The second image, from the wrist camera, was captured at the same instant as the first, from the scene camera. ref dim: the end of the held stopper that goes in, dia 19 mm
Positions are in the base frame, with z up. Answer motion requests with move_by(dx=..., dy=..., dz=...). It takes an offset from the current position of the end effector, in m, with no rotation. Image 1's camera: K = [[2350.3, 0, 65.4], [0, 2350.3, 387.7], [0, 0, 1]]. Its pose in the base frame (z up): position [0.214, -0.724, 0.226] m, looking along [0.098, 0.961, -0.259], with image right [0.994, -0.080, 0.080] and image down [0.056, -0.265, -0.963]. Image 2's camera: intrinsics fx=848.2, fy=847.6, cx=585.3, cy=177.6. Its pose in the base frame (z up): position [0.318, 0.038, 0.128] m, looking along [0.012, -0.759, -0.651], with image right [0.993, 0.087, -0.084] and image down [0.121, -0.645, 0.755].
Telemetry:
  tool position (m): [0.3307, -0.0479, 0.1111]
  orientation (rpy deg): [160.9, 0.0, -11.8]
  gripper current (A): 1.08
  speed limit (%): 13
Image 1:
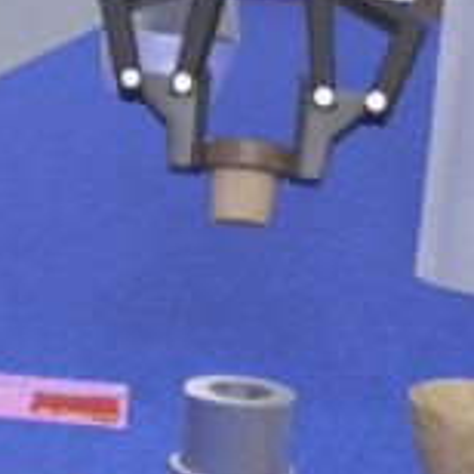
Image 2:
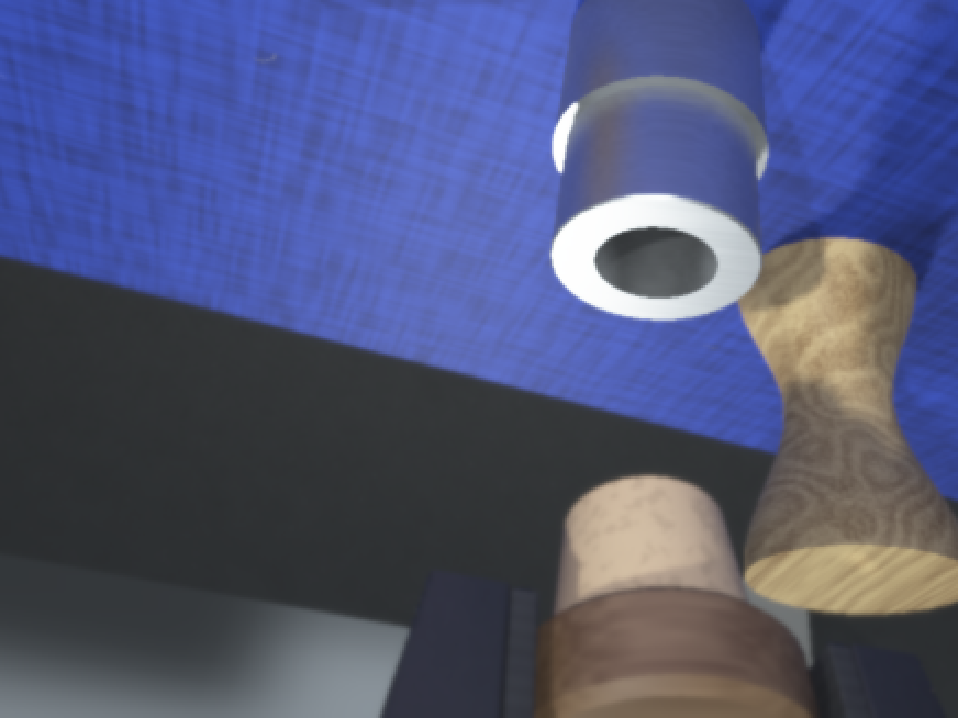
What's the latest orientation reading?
[160.9, 0.0, -11.8]
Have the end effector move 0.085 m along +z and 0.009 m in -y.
move_by(dx=0.0000, dy=-0.0090, dz=0.0850)
